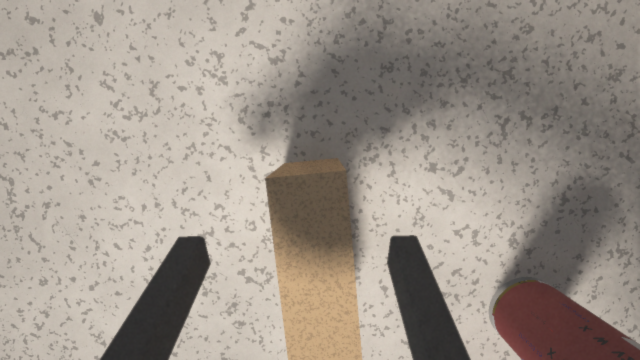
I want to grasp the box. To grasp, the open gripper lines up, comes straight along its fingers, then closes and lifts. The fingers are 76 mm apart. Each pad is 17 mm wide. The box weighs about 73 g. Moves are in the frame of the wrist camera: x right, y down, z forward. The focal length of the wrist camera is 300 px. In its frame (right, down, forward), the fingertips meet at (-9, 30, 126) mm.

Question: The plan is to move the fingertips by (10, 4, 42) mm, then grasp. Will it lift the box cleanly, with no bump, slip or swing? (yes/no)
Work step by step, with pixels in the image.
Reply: Open fingertips: (252, 240) and (388, 239)
Their height above the table: 52 mm
Way in: clear.
The fingers overlap it by 25 mm from their tips.
Width at the pads: 39 mm
Once gripped, the pads press on it head-on.
Weight: about 73 g
Center of mass: (317, 249)
The pads can hold that.
Answer: yes

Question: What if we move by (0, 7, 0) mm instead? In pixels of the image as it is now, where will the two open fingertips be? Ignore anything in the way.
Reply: (208, 268) and (388, 268)

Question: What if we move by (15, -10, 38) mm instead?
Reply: (261, 216) and (399, 216)
